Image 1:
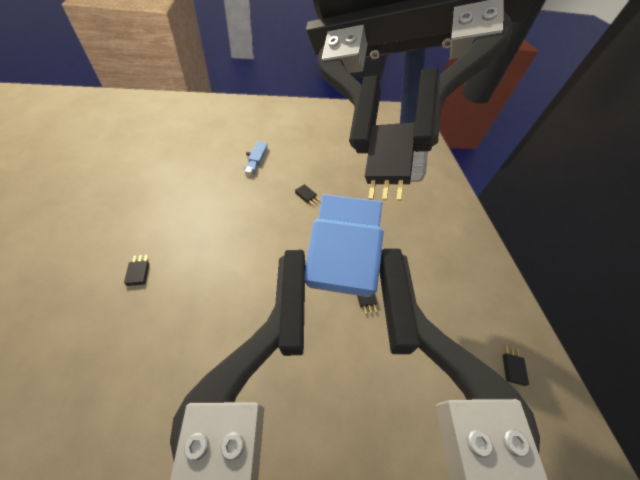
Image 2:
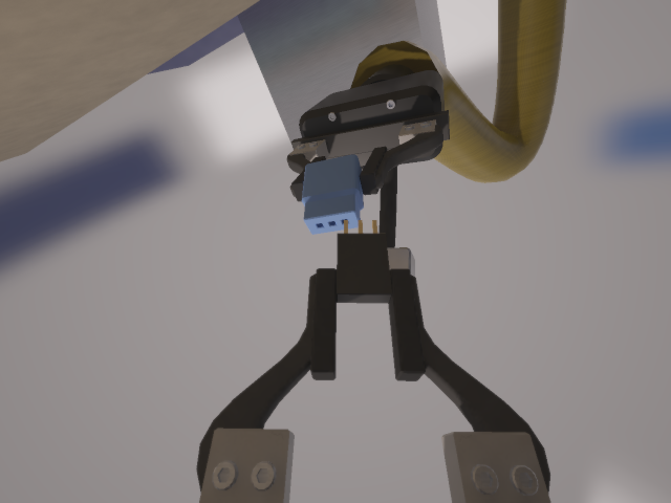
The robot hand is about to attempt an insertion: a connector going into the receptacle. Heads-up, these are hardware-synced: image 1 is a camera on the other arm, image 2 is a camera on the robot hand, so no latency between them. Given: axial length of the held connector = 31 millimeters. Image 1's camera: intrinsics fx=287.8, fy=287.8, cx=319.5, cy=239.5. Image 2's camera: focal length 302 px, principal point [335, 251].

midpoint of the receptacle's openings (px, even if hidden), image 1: [351, 202]
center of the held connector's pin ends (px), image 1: [384, 199]
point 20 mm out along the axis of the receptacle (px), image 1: [358, 152]
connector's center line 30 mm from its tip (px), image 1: [394, 129]
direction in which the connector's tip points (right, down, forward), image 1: [-0.18, 0.95, -0.26]
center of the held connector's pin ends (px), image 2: [360, 221]
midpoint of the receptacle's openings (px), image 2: [332, 223]
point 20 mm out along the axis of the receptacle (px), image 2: [330, 268]
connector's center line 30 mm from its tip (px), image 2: [363, 297]
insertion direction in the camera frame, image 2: [0.02, -0.84, 0.55]
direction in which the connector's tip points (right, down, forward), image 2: [0.01, -0.81, 0.58]
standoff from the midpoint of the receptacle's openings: 4.6 mm
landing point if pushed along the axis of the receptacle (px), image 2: [359, 211]
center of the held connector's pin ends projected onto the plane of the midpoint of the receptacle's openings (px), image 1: [383, 211]
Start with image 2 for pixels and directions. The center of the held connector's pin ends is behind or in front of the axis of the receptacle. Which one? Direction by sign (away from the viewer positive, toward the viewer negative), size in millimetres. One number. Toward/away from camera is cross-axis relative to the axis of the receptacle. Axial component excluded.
-7.2
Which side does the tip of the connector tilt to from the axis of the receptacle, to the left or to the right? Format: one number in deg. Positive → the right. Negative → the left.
-1
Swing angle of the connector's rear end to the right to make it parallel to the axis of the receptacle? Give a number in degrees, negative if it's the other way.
-1
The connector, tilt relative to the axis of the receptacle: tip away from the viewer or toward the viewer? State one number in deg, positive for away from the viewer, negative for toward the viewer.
+2
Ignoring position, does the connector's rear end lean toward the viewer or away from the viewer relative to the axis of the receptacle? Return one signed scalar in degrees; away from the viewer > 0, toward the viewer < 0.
-2
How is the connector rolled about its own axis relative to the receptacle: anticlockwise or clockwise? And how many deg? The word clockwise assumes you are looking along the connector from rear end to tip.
clockwise, 16 degrees
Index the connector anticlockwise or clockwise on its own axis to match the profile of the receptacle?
anticlockwise
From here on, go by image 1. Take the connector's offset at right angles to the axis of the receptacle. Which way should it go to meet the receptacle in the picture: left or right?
Left
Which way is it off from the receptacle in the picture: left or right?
Right
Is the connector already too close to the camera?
No
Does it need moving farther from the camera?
No.
